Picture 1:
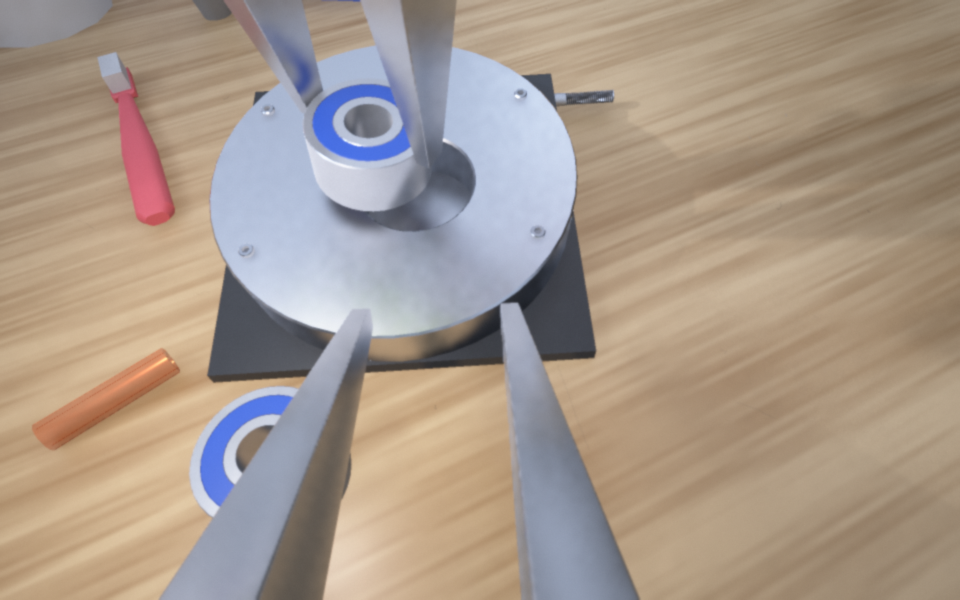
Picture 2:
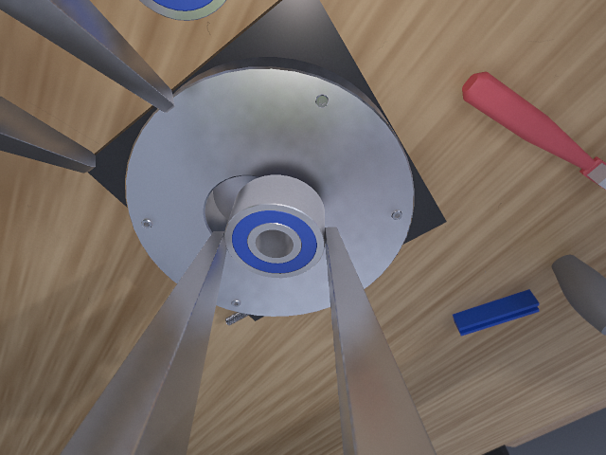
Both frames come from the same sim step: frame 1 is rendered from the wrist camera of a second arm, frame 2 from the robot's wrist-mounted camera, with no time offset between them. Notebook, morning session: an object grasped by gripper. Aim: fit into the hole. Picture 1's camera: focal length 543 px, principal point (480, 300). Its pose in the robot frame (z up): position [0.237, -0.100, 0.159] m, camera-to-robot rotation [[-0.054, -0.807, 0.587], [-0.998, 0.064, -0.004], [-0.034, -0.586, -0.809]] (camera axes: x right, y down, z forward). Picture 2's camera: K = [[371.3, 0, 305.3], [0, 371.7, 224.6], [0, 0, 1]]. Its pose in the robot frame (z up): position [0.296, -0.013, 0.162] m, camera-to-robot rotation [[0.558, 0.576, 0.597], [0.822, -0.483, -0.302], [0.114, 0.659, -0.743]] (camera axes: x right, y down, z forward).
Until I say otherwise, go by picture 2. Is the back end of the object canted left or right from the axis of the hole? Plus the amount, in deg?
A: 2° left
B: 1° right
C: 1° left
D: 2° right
A

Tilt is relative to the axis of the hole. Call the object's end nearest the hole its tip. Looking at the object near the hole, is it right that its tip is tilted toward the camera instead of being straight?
Yes

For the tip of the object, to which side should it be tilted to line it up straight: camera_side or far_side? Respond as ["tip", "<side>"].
["tip", "far_side"]

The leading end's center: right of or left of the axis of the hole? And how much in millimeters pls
12.3 mm right

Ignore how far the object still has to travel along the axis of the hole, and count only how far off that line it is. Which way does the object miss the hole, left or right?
right

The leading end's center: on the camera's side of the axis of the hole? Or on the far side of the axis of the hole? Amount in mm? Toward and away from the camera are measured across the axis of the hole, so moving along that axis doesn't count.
6.6 mm to the camera's side

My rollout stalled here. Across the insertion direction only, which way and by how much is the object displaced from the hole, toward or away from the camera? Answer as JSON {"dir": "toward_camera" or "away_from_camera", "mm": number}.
{"dir": "toward_camera", "mm": 6.6}
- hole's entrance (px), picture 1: (415, 180)
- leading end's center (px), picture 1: (373, 165)
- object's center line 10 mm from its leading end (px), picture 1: (371, 143)
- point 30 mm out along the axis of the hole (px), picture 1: (401, 114)
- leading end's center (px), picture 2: (279, 213)
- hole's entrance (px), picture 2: (250, 217)
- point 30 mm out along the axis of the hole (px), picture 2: (241, 259)
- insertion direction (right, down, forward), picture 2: [-0.02, -0.55, 0.83]
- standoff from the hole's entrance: 4.4 mm
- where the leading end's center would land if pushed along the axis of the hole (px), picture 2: (279, 208)
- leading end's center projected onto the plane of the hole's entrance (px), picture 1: (376, 173)

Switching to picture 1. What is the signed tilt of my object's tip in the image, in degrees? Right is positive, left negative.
-7°

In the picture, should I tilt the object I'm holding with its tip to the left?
No
